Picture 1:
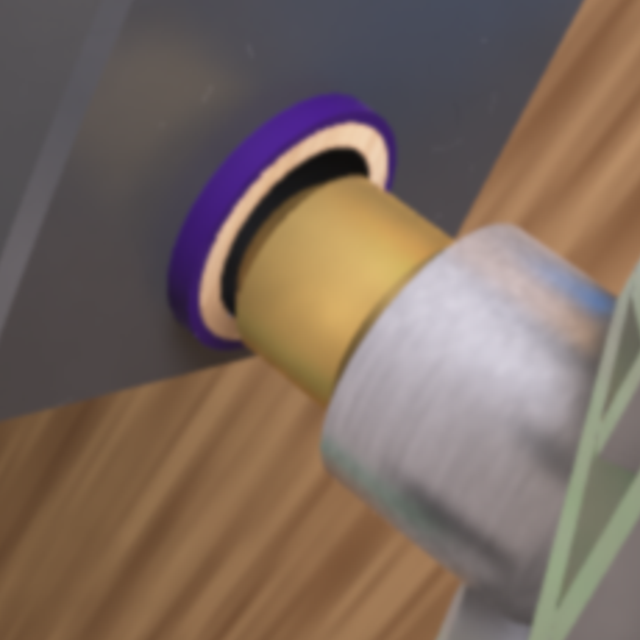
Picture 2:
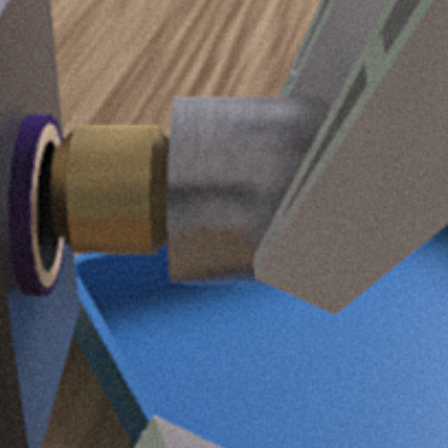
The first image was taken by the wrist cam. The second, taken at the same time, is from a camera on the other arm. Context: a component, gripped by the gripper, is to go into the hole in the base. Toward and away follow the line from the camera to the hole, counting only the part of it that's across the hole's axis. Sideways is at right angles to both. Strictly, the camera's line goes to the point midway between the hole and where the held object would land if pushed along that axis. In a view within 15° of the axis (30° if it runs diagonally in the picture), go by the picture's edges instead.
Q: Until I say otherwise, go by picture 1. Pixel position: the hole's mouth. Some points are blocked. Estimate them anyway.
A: [296, 234]
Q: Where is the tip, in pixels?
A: [289, 248]
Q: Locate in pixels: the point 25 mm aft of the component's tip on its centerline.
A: [550, 446]
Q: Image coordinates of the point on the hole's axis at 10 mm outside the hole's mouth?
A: [391, 310]
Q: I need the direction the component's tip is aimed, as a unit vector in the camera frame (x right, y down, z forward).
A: [-0.79, -0.53, 0.33]
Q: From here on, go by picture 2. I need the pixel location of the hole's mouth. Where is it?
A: [49, 206]
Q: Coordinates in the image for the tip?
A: [58, 189]
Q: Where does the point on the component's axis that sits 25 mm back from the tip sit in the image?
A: [267, 192]
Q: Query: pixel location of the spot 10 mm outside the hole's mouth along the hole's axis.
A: [130, 208]
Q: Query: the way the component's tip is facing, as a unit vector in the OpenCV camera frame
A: [-0.99, -0.03, 0.11]
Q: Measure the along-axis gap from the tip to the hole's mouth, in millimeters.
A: 1 mm
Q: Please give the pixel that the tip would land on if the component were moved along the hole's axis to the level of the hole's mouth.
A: [47, 189]
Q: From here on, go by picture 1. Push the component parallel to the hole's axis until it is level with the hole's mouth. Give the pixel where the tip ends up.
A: [277, 237]
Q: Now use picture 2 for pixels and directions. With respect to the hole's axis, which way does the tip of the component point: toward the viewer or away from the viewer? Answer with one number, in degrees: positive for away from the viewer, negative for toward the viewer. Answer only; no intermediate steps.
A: -1
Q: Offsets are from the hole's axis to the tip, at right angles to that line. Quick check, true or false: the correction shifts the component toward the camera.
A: False
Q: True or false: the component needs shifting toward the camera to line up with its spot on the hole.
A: False
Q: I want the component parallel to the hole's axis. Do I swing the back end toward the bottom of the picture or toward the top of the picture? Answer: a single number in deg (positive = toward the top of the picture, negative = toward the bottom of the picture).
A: -1
